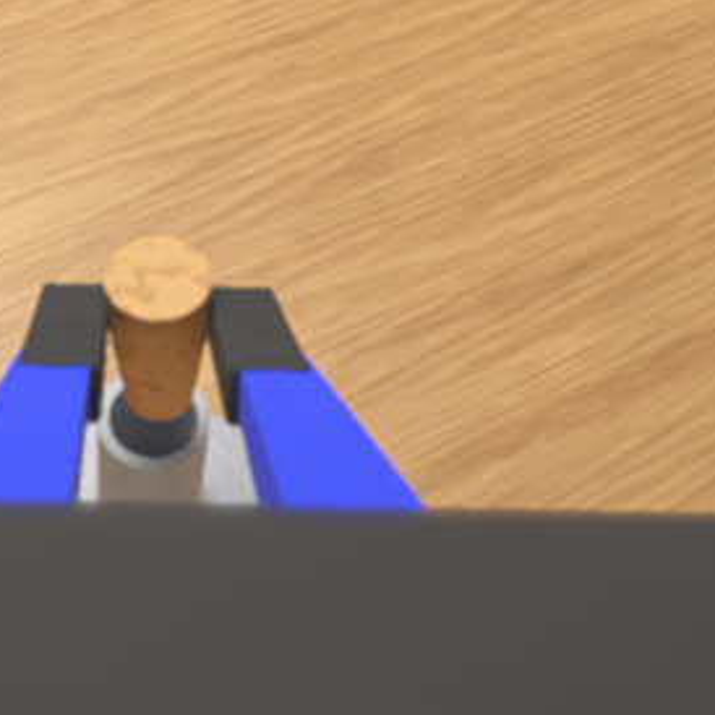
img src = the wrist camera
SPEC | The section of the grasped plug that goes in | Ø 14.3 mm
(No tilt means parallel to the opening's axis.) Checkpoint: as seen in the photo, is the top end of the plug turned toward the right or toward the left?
left
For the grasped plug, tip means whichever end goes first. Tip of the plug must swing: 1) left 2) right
1
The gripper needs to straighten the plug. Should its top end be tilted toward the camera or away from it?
toward
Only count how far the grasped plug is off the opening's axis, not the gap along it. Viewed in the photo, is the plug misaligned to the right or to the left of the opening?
Right
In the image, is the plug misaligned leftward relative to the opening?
No
